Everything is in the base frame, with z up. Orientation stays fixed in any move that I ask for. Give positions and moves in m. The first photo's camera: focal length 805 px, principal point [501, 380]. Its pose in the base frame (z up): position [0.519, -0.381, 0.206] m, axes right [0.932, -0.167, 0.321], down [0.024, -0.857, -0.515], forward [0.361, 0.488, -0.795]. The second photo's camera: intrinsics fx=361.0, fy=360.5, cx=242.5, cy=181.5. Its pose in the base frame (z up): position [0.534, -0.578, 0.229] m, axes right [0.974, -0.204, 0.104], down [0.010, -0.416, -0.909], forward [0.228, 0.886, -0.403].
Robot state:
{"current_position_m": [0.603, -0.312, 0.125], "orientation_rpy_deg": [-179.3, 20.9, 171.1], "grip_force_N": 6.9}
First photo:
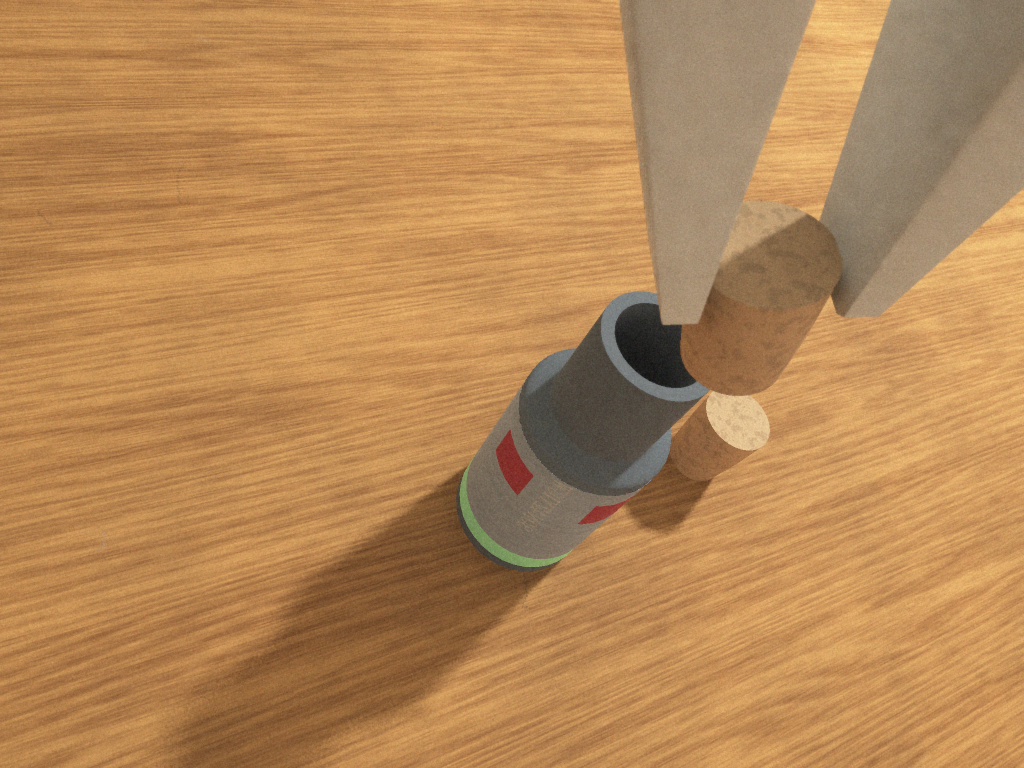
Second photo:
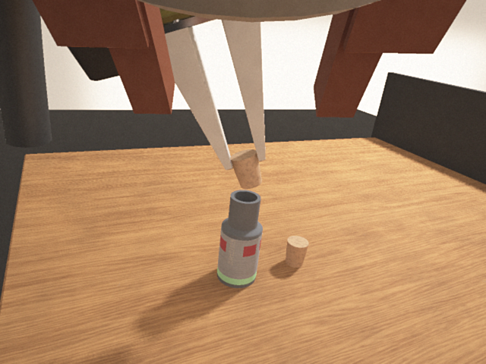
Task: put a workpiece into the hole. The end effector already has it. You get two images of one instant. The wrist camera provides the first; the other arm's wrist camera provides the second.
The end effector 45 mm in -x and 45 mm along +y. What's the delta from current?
[-0.045, 0.045, 0.000]
